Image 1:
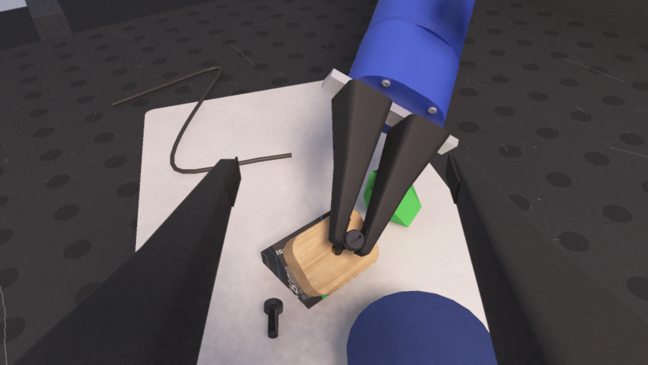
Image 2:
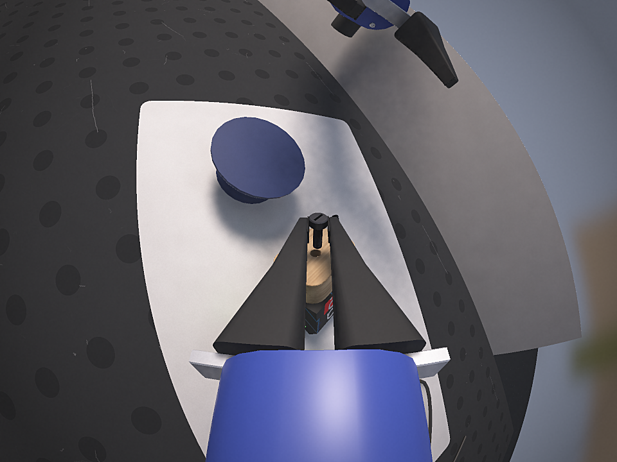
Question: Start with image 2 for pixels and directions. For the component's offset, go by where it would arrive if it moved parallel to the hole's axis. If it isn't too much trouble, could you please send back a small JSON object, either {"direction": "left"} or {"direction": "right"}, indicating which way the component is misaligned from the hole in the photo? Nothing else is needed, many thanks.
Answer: {"direction": "right"}
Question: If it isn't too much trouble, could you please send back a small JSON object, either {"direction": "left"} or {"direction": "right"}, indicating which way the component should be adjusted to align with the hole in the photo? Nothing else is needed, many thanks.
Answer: {"direction": "left"}
